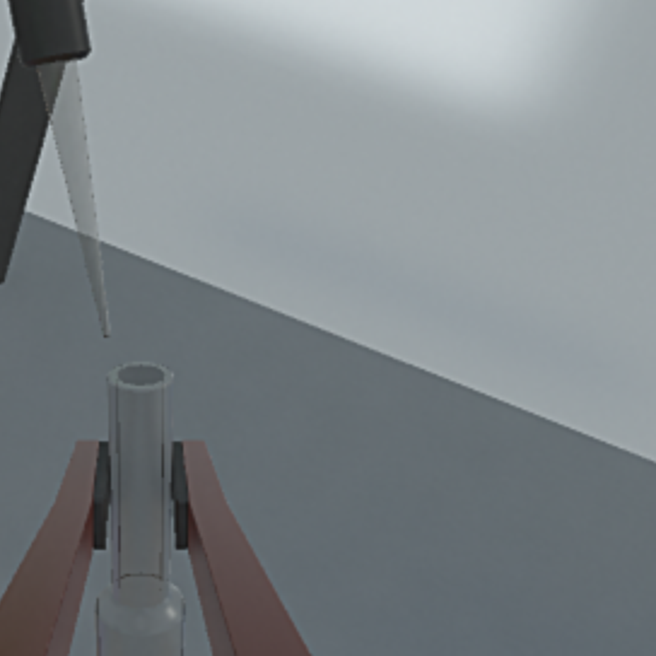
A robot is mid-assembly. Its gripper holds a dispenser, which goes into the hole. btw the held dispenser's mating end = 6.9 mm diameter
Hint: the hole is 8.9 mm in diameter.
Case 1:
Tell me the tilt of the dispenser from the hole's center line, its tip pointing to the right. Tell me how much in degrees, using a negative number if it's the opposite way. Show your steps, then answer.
Tip at (107, 336)
50 mm back along its center line: (54, 51)
If it were straight, that would be at (102, 48)
The difference has a component of 49.7 px to the left
At about 6.11 px/mm, that's 49.7 / 6.11 = 8.1 mm
Its rear end leans asin(8.1 / 50) = 9° that way, so its tip points to the right
Answer: 9
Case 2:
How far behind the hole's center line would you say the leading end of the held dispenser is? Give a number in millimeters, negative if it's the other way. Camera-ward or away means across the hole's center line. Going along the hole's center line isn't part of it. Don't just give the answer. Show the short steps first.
Tip at (107, 336), hole at (140, 374)
Gap along the axis ≈ 7.5 mm
Pushed straight in, it lands at (107, 373)
Its miss has a component of 2.0 px away from the viewer
Scale that way ≈ 2.32 px/mm
Offset = 2.0 / 2.32 = 0.9 mm
Answer: 0.9
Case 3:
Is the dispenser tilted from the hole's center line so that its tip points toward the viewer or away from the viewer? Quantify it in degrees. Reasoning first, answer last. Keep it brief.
If it were straight, the dispenser would be seen about 67° from end-on
It's seen about 76° from end-on
Its rear end leans 76 - 67 = 9° away from the viewer, so its tip points toward the viewer
Answer: toward, 9°
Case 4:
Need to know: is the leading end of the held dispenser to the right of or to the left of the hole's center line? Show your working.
Tip at (107, 336), hole at (140, 374)
Gap along the axis ≈ 7.5 mm
Pushed straight in, it lands at (107, 373)
Its miss has a component of 32.8 px to the left
Scale that way ≈ 5.39 px/mm
Offset = 32.8 / 5.39 = 6.1 mm
Answer: left
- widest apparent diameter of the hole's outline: 48 px
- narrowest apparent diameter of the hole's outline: 21 px
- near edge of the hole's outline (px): (141, 385)
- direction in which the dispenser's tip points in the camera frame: [0.17, 0.95, 0.27]
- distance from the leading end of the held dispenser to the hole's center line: 6.1 mm
